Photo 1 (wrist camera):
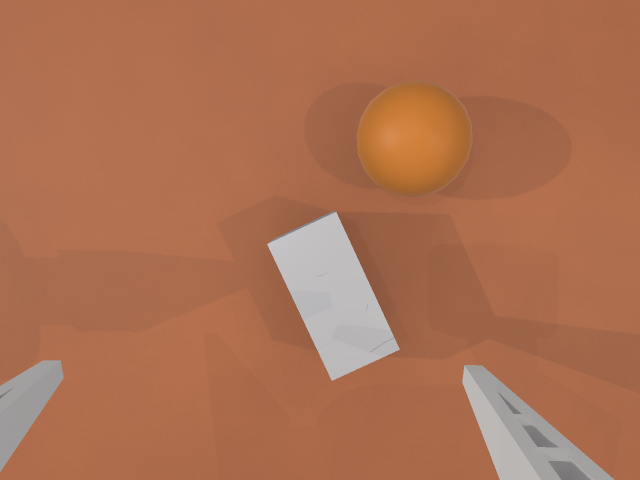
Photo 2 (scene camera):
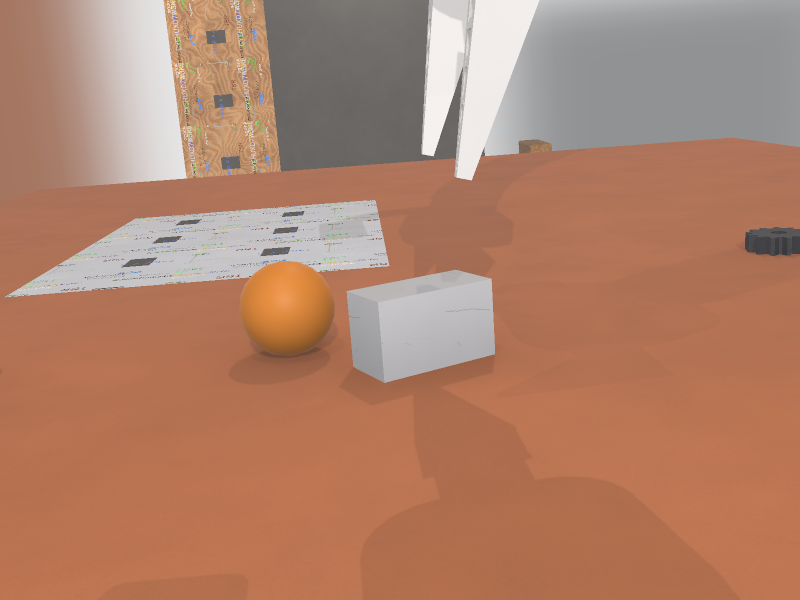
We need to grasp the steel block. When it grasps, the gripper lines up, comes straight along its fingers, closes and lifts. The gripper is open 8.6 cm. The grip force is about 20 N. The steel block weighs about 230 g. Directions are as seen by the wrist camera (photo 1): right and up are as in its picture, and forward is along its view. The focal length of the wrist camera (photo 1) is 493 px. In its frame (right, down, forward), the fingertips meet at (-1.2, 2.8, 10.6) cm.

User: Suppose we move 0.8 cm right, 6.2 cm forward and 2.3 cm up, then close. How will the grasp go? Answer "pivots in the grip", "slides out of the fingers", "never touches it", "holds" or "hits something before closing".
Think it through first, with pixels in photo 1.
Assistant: Open fingertips: (179, 253) and (432, 256)
Their height above the table: 0.8 cm
Way in: clear.
The fingers overlap it by 2.1 cm from their tips.
Width at the pads: 3.0 cm
Once gripped, the pads press on it head-on.
Weight: about 230 g
Center of mass: (332, 289)
The pads can hold that.
Answer: holds

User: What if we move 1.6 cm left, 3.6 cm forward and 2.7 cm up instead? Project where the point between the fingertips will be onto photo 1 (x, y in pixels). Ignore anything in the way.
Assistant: (221, 243)

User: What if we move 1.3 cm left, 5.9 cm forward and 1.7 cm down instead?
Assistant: (246, 375)

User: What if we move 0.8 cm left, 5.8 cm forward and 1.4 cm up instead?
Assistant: (260, 282)

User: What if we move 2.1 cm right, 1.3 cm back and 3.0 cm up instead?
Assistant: (368, 233)

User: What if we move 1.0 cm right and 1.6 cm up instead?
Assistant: (312, 298)
